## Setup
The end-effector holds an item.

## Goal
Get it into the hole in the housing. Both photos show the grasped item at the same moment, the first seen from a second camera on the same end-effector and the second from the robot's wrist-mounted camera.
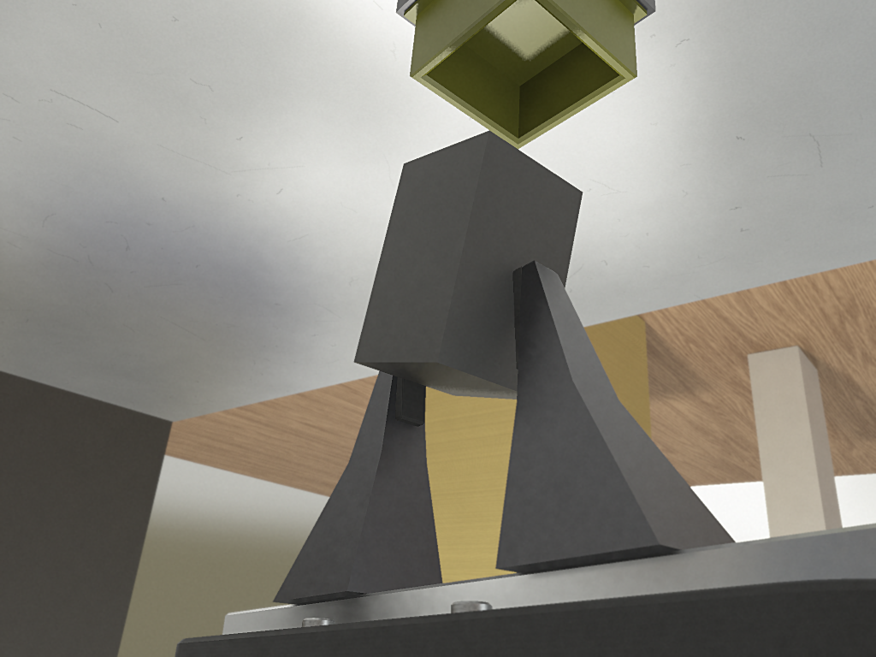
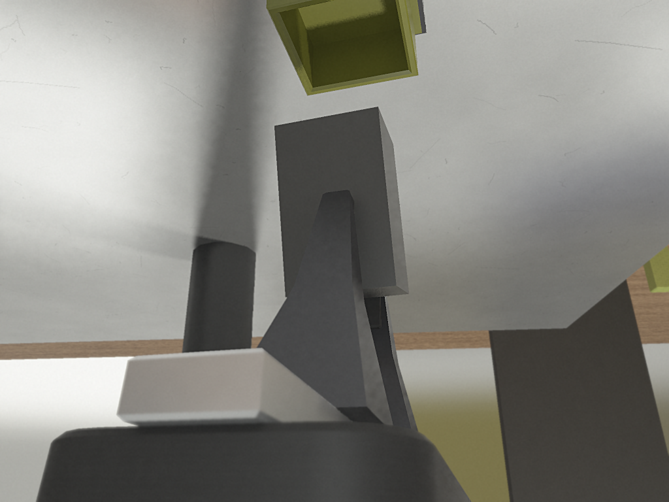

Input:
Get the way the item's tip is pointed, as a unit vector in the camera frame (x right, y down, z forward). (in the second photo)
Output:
[-0.08, -0.98, 0.17]

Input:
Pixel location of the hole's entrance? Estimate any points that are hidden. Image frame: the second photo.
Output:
(348, 45)

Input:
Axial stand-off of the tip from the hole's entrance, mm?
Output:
25 mm

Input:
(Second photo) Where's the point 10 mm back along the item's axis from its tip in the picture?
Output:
(341, 173)

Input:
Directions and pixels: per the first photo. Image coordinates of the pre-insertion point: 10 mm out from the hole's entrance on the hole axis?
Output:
(520, 116)

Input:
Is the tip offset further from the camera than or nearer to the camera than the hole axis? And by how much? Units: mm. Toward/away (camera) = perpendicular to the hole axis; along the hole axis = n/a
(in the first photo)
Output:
0 mm

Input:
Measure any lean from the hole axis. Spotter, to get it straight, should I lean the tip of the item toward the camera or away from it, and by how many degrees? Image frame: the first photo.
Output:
Away from the camera, 11°

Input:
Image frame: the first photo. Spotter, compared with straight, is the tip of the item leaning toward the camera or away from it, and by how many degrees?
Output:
Toward the camera, 11°

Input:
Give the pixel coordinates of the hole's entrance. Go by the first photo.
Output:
(521, 77)

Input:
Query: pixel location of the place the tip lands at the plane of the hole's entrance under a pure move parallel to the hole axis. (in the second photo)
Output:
(337, 57)

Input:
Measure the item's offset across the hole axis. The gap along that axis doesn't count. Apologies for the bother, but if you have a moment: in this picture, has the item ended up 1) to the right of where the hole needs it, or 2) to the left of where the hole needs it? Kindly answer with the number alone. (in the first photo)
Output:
2

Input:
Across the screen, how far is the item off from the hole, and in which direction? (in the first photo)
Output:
5 mm to the left

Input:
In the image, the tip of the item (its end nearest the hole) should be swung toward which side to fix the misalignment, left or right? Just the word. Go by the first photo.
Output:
left

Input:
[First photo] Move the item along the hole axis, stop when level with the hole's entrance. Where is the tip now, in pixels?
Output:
(496, 76)

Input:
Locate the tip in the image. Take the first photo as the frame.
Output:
(491, 177)

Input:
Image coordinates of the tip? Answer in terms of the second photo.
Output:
(337, 135)

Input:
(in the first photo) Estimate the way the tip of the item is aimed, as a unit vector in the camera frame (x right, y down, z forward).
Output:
[0.22, -0.95, 0.22]

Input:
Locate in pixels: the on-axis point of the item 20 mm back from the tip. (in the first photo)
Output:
(470, 275)

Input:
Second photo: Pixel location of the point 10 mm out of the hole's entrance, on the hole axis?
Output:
(349, 75)
